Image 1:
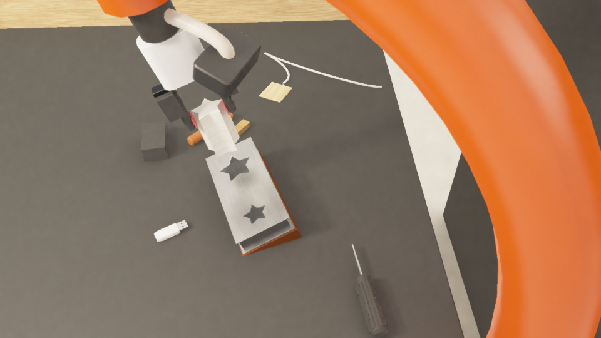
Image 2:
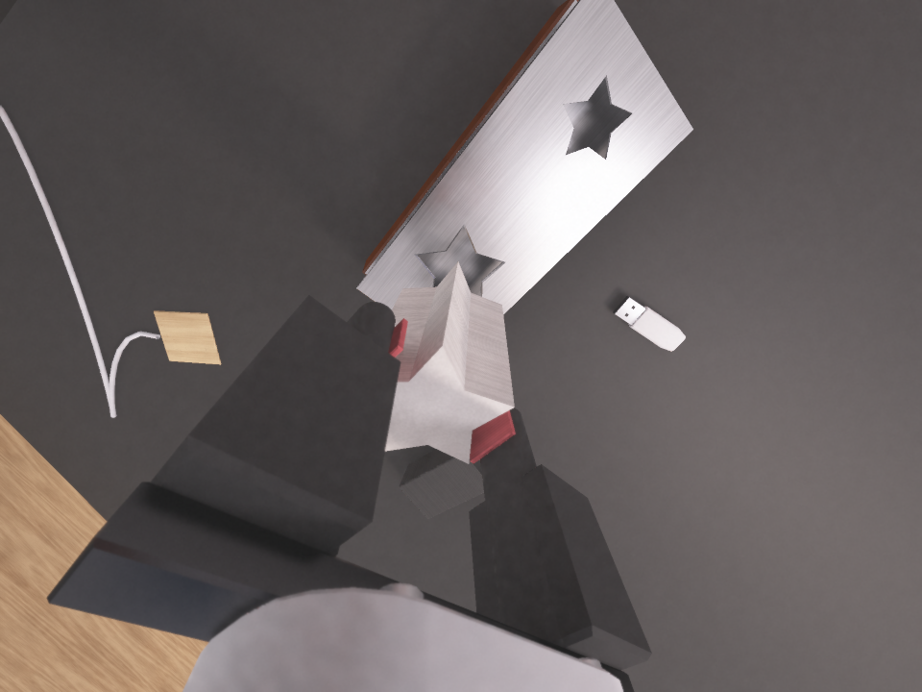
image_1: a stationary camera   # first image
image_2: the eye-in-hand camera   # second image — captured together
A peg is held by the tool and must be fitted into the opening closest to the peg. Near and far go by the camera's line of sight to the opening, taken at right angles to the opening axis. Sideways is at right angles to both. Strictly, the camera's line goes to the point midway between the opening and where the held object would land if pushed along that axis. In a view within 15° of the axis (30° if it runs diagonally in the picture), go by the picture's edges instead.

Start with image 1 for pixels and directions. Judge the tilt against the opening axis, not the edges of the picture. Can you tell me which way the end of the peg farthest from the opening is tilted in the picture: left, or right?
Right

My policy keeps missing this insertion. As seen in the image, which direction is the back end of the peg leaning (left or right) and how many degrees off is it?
Right, 4 degrees

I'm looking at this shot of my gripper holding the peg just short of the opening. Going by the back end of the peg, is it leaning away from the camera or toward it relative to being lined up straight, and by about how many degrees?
Away from the camera, 4°

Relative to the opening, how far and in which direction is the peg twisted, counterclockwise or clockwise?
It's twisted 3° clockwise.

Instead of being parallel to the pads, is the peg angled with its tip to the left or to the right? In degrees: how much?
4° left

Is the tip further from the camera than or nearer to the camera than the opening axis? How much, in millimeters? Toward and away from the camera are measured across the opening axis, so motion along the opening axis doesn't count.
7.4 mm further

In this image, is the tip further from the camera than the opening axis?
yes
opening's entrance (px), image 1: [236, 167]
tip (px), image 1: [225, 146]
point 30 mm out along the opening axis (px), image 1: [227, 152]
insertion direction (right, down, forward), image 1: [0.26, 0.62, 0.74]
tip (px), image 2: [450, 311]
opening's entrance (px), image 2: [459, 272]
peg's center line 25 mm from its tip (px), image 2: [445, 341]
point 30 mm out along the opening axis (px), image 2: [462, 295]
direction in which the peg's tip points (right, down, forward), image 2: [0.05, -0.53, 0.85]
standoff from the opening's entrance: 33.9 mm
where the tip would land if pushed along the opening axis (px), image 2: [448, 282]
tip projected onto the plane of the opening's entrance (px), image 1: [234, 163]

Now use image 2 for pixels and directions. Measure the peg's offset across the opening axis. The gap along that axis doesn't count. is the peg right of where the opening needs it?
no

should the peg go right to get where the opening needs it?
yes

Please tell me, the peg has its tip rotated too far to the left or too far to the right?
Too far to the right.

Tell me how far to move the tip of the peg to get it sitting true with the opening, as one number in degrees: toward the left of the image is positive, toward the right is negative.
6°
